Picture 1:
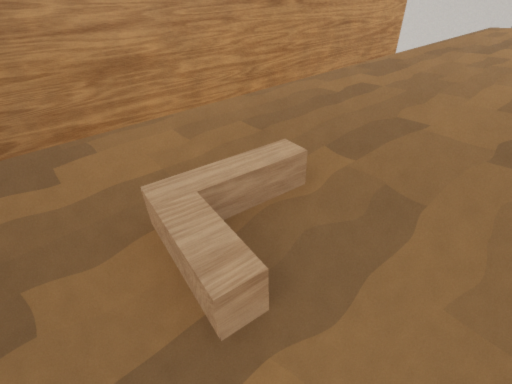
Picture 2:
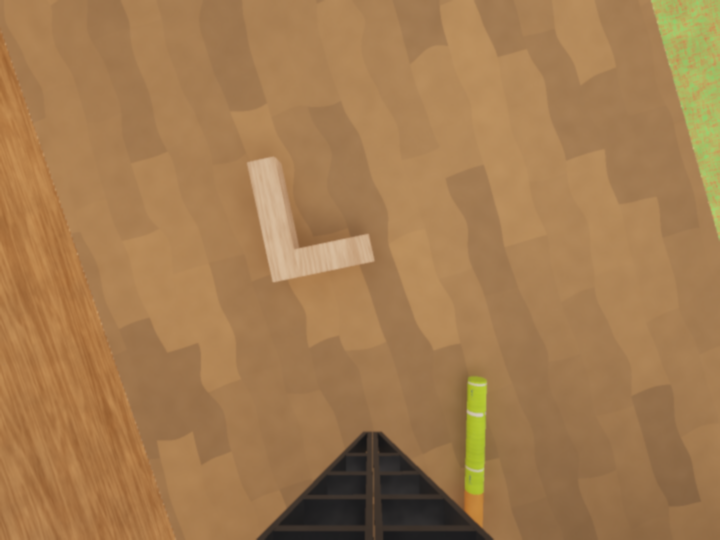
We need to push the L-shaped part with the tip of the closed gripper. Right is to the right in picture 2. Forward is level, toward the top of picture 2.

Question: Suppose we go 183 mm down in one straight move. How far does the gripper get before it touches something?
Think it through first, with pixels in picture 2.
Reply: Path of the gripper's tip: (372, 439) to (370, 338)
Height above the table: 202 mm to 20 mm
Nothing is in the way.
Answer: All the way
